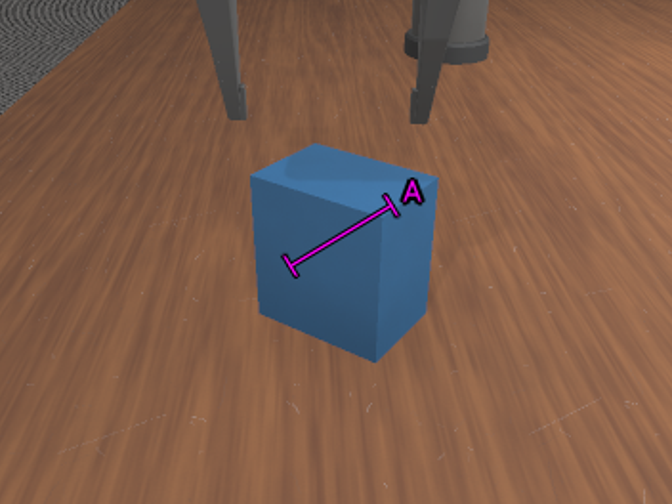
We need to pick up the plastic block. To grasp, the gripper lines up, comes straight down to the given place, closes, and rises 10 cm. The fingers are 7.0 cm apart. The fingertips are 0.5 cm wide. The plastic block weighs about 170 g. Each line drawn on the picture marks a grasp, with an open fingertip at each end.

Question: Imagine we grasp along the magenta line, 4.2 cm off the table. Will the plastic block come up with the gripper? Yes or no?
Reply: Yes
